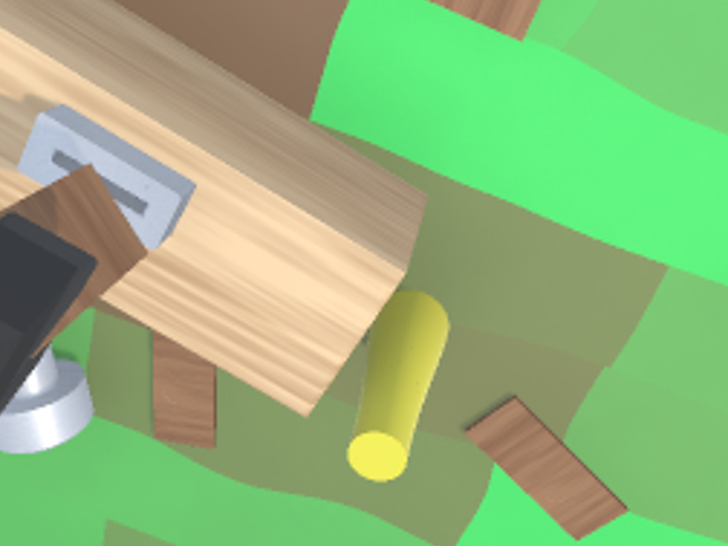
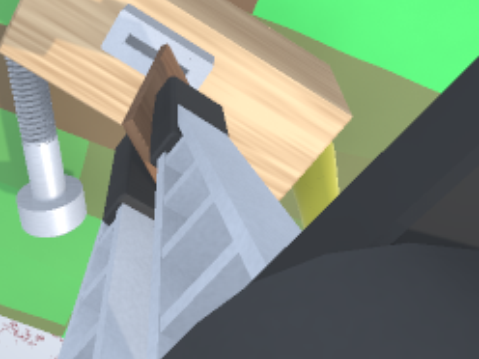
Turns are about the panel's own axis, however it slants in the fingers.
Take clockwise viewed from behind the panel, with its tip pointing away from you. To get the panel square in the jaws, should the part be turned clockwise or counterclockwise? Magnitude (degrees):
counterclockwise, 28 deg
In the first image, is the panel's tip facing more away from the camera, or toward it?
away
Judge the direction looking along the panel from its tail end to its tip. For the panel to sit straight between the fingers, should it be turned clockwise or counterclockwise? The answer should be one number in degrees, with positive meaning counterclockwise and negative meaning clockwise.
28
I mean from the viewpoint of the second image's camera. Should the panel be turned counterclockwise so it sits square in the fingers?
yes
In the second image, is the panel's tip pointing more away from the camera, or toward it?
away
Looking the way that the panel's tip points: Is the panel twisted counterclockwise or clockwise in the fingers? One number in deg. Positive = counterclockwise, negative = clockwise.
-28
